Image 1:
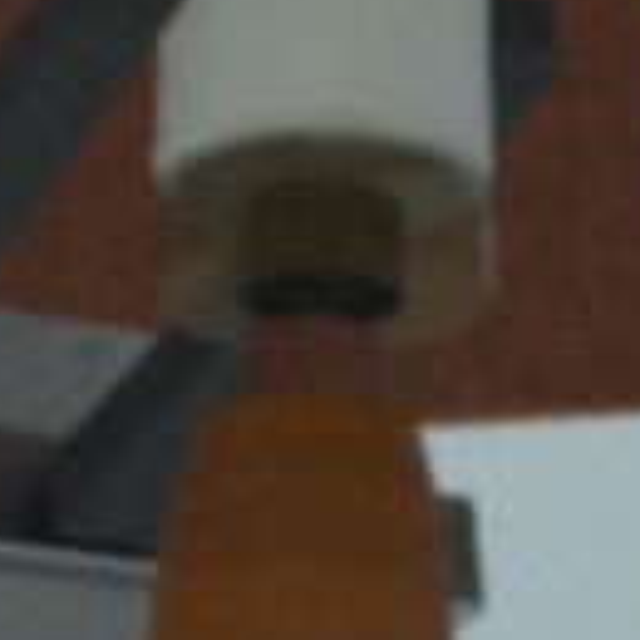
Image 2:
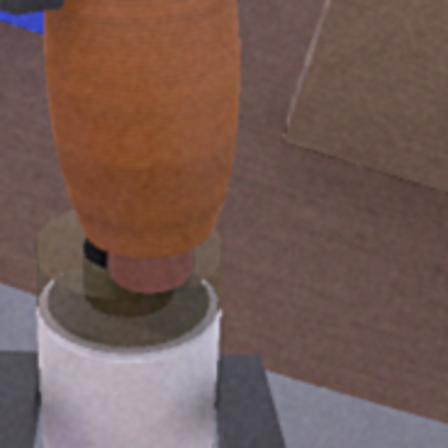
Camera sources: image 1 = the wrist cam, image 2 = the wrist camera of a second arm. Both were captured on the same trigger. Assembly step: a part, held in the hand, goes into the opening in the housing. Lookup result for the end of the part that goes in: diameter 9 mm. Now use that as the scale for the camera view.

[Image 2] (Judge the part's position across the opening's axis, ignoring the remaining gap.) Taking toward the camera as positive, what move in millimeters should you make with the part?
-5.5 mm
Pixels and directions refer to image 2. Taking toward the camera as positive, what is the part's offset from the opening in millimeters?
5.5 mm
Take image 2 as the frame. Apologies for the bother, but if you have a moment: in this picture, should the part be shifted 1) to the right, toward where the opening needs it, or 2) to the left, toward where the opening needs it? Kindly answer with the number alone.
2
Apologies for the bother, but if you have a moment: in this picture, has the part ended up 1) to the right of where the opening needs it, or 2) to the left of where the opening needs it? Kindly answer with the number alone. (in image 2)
1
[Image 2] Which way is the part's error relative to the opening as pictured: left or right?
Right
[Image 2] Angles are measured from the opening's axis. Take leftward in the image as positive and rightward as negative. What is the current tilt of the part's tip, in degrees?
-3°
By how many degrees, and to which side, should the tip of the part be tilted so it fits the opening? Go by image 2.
3° to the left
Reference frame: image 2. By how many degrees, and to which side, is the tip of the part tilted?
3° to the right
